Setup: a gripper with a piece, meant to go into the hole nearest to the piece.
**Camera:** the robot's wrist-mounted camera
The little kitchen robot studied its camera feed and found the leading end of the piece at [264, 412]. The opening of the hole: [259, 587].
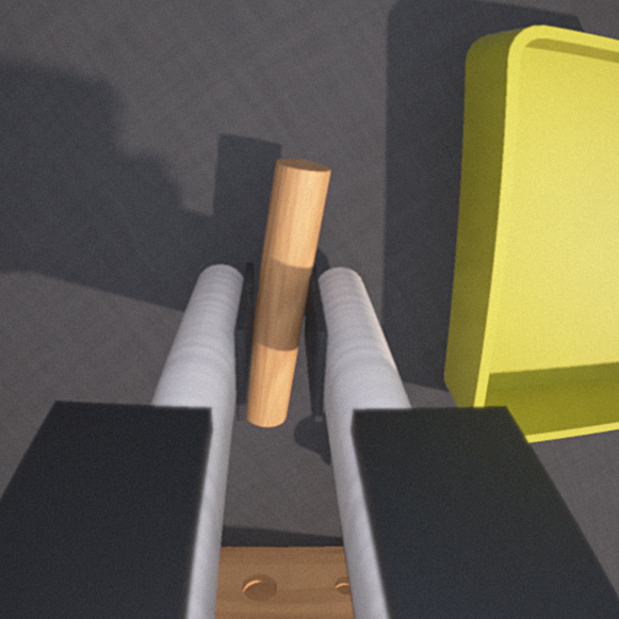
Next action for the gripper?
Swing the piece's tail end 6° left and 3° away from the camera, pivoting on its tip. Shift the piece 3.0 mm left and 6.9 mm toward the camera. Then slide it straight in.
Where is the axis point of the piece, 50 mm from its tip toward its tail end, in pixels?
[293, 225]
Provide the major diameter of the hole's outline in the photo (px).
35 px
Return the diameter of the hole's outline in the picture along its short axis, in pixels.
27 px
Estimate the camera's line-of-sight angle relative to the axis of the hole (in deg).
35°
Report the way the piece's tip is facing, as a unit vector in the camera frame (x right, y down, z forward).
[-0.18, 0.86, 0.48]
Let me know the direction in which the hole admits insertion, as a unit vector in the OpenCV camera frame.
[-0.07, 0.89, 0.45]
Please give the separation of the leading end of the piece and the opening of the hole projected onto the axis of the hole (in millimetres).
67.5 mm
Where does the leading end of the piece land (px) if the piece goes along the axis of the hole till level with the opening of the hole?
[267, 570]
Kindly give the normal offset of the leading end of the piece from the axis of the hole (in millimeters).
7.5 mm
